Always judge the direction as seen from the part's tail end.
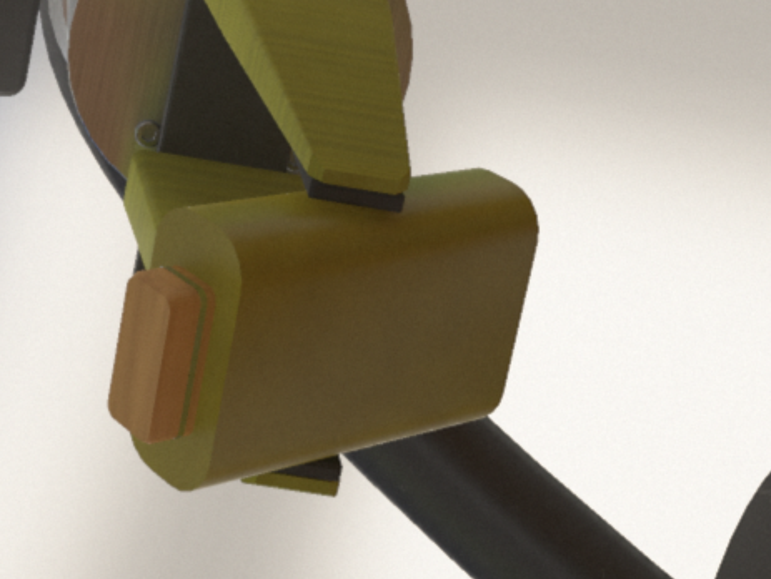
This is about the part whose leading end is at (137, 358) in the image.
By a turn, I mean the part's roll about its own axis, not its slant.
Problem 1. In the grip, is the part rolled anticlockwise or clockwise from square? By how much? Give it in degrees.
0°
